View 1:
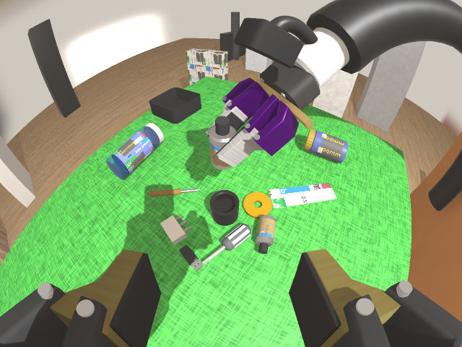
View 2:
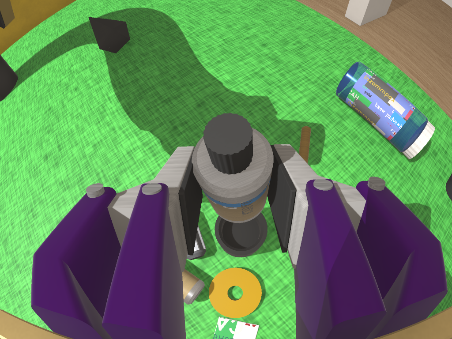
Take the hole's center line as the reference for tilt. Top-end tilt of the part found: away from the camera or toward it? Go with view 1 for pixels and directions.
The top end is tilted 2.8° toward the camera.
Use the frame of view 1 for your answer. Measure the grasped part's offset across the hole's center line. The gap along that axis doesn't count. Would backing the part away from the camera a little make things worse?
No
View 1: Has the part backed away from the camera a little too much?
No
